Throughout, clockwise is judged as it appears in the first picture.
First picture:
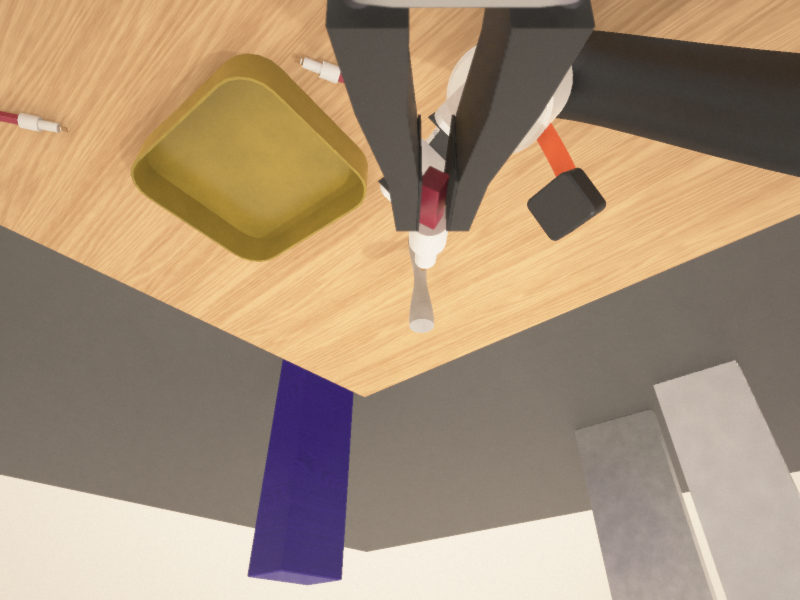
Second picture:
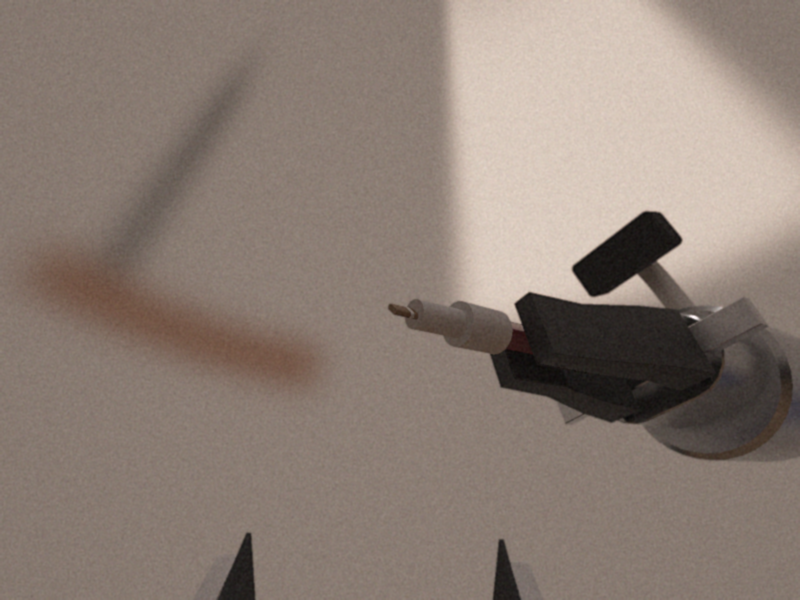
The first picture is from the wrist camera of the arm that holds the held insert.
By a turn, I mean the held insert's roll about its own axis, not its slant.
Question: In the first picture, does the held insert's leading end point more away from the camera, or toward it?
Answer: away
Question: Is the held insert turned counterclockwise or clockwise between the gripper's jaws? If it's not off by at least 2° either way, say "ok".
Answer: clockwise
